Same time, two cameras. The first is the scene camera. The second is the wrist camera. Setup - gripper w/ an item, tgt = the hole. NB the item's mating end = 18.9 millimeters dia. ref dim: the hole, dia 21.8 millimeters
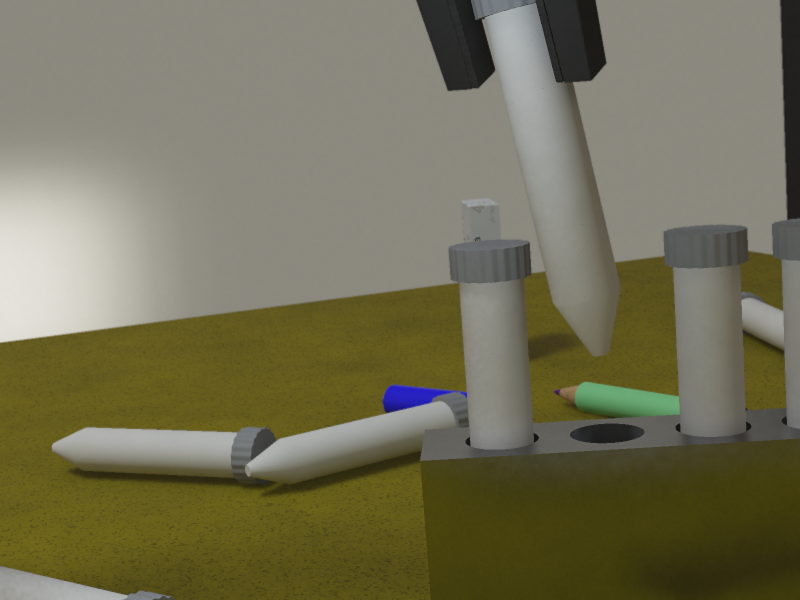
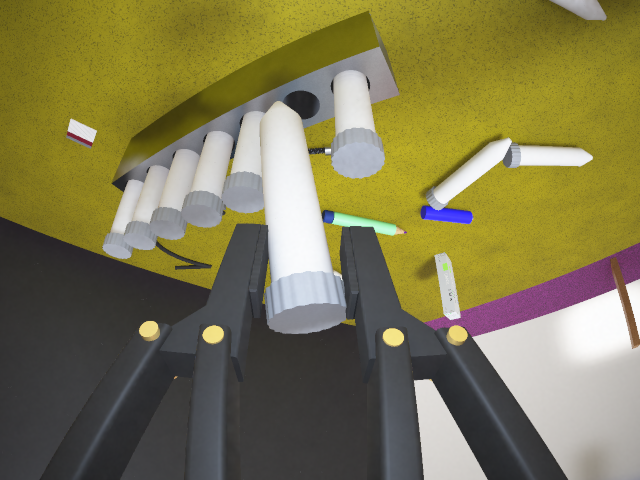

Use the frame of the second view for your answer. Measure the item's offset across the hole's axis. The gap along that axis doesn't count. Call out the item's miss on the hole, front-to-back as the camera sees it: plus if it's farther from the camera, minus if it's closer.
-21 mm
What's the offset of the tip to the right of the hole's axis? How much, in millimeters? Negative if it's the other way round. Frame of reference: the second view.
-12
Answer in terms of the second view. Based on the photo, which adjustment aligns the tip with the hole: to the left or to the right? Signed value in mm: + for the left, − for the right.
-12
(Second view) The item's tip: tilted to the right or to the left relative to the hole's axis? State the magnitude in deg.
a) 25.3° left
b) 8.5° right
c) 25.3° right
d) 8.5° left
d
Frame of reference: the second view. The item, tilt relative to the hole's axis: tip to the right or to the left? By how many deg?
8.5° left
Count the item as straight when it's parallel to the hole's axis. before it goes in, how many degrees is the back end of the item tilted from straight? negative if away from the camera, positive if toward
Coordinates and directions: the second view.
+5.1°
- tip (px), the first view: (600, 353)
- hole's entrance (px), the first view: (607, 433)
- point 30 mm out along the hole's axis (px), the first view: (601, 333)
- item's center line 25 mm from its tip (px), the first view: (579, 266)
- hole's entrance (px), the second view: (301, 105)
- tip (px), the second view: (278, 105)
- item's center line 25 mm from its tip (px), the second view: (282, 136)
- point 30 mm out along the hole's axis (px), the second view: (298, 140)
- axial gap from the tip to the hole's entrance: 29 mm
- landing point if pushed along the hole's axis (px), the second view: (283, 73)
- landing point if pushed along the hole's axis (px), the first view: (606, 456)
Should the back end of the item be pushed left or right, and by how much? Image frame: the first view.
Right, 9.9°
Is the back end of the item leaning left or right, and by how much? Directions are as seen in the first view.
Left, 9.9°
